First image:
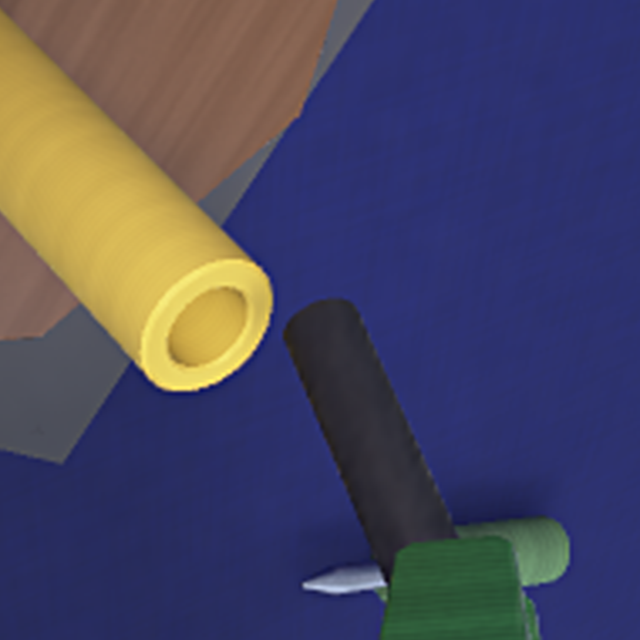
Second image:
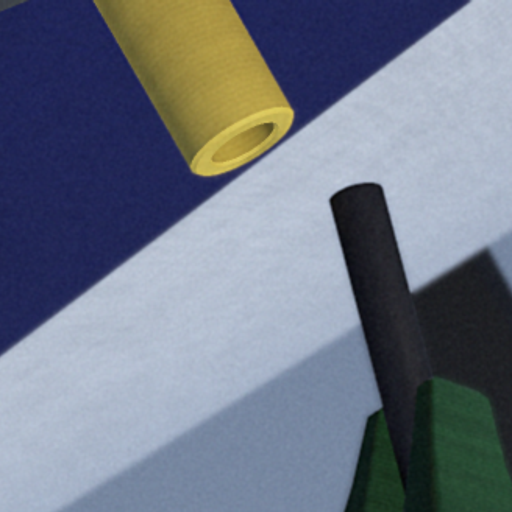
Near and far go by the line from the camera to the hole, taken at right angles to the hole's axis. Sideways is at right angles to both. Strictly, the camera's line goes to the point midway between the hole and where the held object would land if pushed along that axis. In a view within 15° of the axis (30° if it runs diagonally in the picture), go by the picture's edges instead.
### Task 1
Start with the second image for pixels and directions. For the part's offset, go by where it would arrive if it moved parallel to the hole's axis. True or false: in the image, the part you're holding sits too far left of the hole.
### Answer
False

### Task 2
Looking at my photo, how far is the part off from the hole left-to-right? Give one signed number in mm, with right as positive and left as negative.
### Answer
+7.4 mm

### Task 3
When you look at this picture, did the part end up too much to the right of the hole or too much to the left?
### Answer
right

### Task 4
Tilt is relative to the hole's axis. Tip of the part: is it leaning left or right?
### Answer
Right.

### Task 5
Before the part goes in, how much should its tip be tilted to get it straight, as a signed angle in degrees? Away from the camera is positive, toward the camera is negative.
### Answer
-10.4°

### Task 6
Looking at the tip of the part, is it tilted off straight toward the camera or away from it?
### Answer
Away

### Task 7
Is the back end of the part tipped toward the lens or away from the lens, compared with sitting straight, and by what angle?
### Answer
Toward the lens, 10.4°
